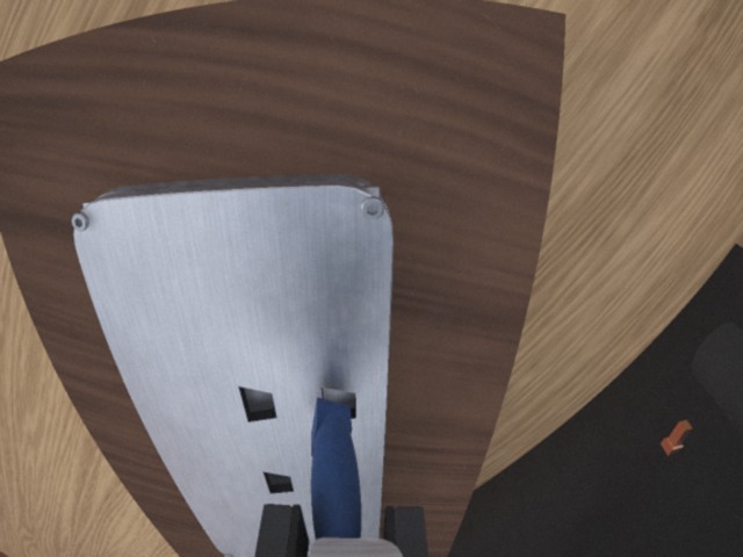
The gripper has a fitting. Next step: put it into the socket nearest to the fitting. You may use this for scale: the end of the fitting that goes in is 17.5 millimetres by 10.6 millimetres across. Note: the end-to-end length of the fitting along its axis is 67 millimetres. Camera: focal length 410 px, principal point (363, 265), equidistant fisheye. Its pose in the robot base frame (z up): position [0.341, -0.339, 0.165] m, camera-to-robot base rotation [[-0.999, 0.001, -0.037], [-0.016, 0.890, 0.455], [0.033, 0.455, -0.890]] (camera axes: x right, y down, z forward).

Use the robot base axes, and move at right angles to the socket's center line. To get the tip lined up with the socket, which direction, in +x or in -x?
-x
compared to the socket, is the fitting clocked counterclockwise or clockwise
clockwise
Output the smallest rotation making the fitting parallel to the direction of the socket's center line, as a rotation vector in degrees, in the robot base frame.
[0, 4, 0]
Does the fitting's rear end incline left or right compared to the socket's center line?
right
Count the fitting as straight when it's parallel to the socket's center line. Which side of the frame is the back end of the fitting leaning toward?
Right
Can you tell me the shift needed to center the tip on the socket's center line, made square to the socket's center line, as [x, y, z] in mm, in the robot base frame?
[-2.9, 0.5, 0.0]
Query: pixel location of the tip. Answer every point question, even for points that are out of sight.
(330, 416)
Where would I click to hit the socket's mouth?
(339, 406)
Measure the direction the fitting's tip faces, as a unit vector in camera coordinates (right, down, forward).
[-0.10, -0.46, 0.88]
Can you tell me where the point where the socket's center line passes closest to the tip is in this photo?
(339, 417)
